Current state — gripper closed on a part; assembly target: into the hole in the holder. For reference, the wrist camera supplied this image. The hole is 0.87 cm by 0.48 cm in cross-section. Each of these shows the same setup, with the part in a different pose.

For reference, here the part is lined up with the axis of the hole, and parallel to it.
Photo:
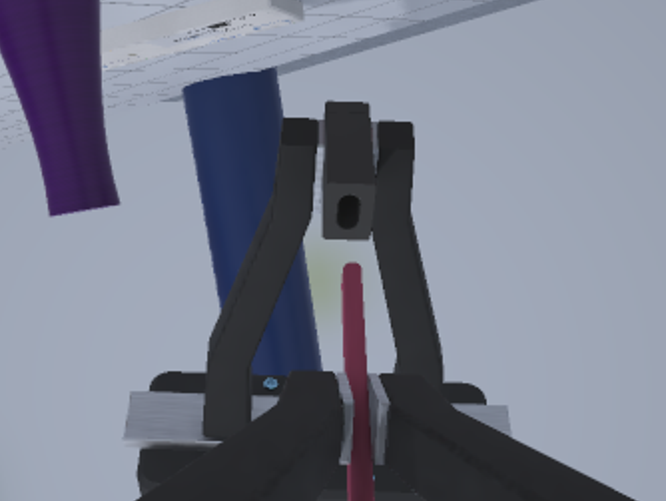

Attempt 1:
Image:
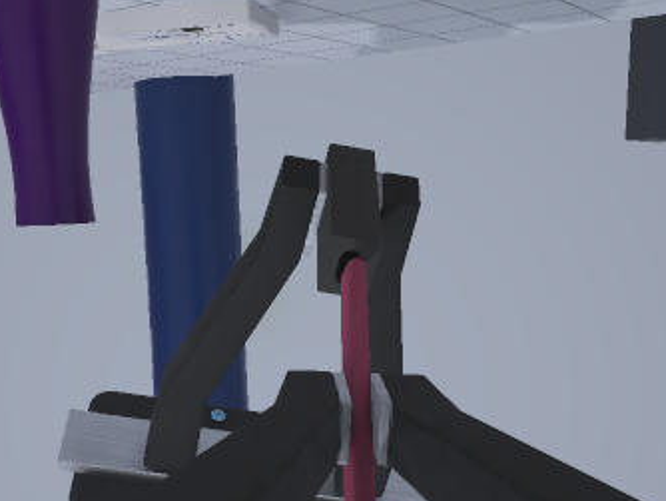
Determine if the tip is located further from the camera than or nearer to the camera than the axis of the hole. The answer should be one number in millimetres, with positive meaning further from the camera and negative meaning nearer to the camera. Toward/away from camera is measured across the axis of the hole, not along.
-2

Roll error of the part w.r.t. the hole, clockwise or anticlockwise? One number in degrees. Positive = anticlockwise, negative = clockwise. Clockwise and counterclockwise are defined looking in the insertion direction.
-4

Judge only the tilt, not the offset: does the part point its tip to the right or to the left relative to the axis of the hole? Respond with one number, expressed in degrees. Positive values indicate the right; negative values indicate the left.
+1

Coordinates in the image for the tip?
[353, 273]

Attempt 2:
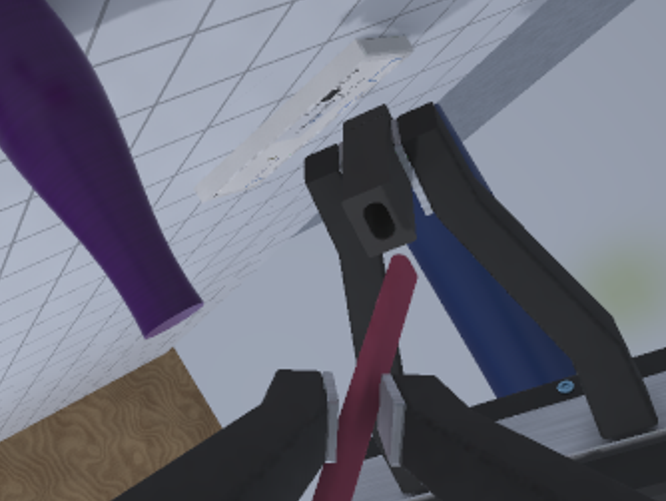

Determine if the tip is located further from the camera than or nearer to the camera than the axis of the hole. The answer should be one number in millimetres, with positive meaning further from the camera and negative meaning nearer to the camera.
+5

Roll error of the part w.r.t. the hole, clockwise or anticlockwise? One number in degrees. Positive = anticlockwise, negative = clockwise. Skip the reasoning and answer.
+2

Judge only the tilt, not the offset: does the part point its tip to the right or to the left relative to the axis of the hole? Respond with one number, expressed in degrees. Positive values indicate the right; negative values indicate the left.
+15

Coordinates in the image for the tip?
[404, 268]

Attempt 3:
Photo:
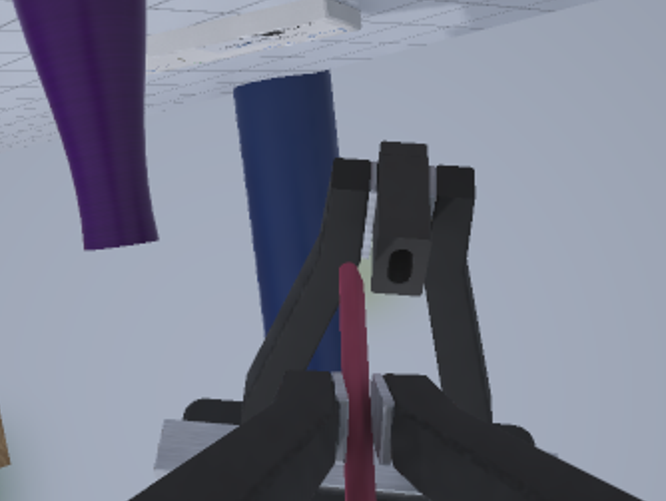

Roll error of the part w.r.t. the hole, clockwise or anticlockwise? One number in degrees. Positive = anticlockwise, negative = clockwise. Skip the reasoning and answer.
+23

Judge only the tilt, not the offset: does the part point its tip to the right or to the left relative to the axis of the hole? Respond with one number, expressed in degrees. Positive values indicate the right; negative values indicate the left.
-4

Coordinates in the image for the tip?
[351, 277]

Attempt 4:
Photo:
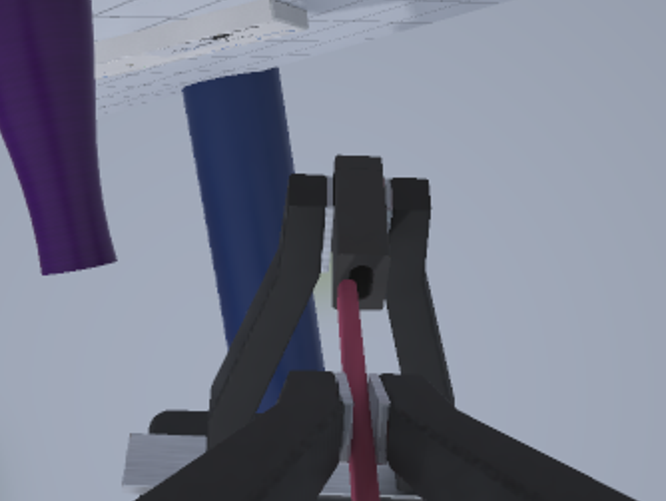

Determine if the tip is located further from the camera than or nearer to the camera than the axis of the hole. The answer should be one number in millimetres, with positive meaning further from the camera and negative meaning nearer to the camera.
+2

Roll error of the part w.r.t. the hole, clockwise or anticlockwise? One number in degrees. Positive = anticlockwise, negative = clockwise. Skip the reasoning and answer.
0

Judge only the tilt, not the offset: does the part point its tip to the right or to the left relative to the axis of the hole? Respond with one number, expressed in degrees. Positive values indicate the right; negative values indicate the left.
-2

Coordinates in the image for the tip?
[346, 295]

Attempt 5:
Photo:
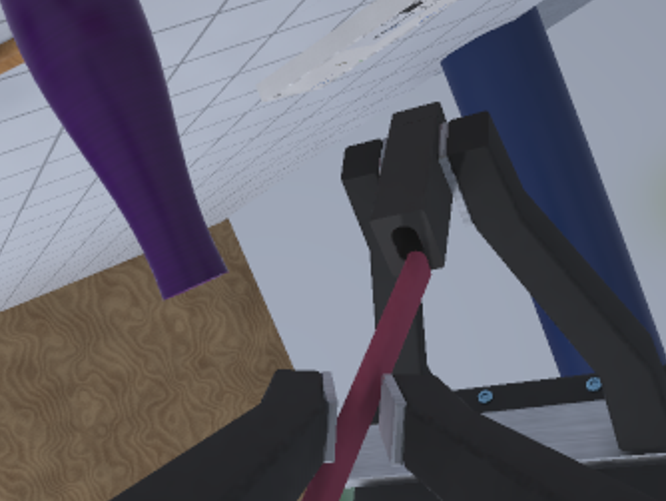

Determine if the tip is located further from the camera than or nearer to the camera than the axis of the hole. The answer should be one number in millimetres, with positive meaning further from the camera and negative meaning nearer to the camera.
+4

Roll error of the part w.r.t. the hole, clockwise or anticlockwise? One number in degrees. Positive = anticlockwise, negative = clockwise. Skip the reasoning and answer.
-5

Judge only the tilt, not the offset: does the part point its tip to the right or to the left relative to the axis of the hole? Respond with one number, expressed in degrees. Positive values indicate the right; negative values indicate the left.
+11

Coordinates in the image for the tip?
[419, 265]

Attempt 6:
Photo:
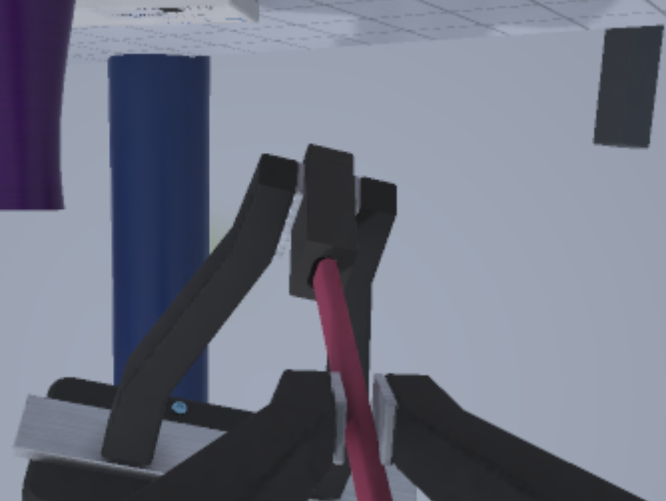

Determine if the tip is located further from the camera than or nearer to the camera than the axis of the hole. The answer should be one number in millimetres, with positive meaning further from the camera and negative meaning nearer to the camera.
-1

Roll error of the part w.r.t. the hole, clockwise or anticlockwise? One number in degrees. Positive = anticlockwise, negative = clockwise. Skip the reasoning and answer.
0

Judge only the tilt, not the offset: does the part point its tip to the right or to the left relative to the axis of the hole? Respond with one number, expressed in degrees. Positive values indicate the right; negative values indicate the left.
-8

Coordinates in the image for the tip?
[324, 273]

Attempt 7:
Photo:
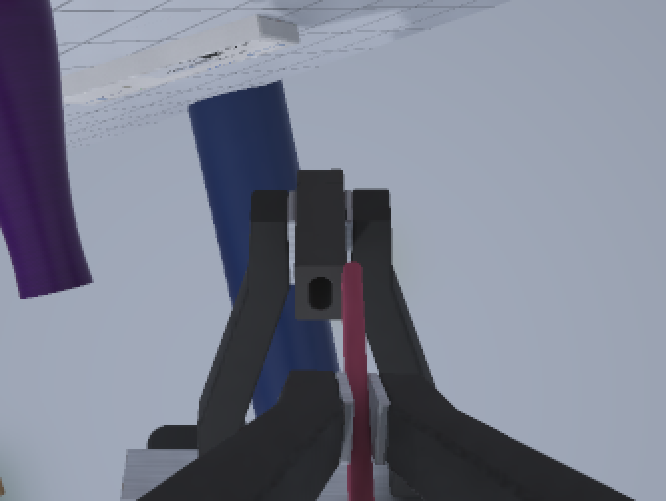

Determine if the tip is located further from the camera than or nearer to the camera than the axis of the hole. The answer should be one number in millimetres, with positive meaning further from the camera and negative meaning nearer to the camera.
-6

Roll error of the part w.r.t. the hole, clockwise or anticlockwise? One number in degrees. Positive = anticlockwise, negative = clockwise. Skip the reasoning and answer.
-3

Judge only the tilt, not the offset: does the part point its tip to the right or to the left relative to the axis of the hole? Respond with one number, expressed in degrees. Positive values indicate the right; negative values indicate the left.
0

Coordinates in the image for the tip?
[351, 277]
